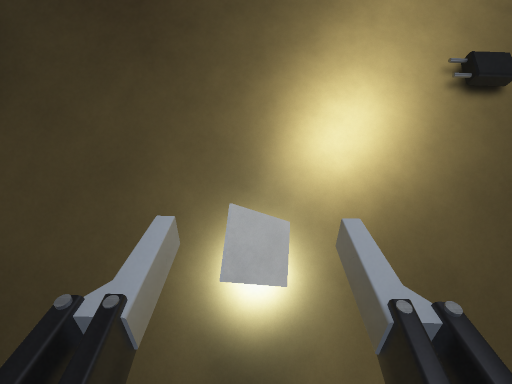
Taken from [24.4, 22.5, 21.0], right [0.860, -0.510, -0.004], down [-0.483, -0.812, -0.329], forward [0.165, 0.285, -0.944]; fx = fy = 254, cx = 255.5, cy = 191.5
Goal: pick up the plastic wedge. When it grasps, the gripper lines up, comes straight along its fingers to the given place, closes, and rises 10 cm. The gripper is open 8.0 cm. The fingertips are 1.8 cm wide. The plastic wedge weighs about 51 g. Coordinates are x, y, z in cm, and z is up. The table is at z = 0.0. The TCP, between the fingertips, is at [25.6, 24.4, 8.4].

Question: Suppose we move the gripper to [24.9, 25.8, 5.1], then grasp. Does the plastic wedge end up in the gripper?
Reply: No.

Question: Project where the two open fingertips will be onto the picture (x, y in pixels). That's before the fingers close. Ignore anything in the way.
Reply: [173, 226] and [299, 228]

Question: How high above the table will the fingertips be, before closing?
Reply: 5.1 cm

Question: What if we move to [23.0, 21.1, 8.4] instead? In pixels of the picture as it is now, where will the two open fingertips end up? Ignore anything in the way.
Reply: [155, 323] and [334, 326]

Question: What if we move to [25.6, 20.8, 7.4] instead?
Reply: [213, 296] and [376, 298]
